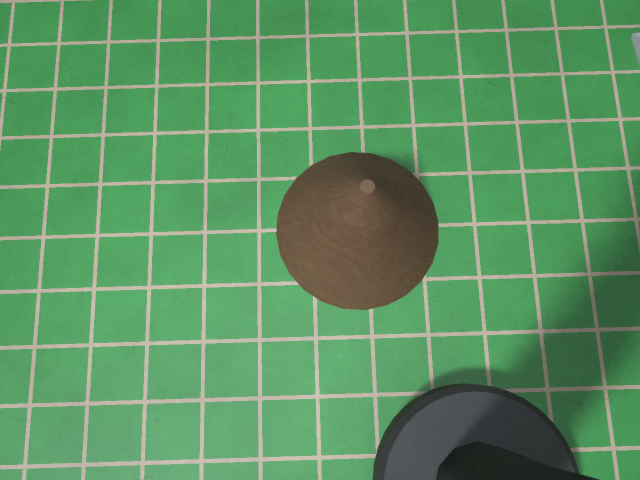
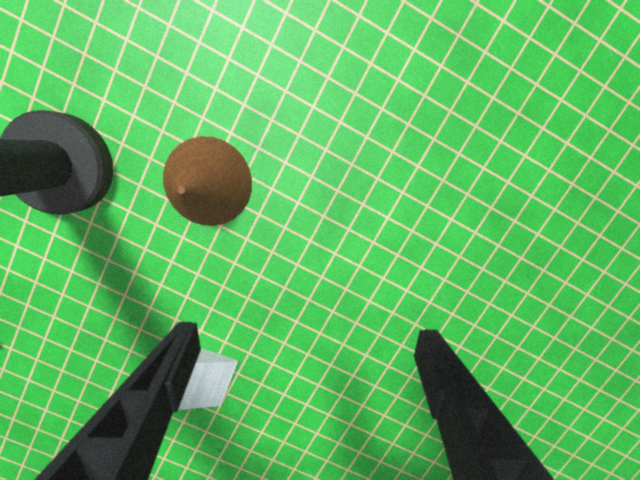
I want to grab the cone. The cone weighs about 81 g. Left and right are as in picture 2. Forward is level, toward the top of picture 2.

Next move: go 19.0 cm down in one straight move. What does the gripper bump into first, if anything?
Nothing
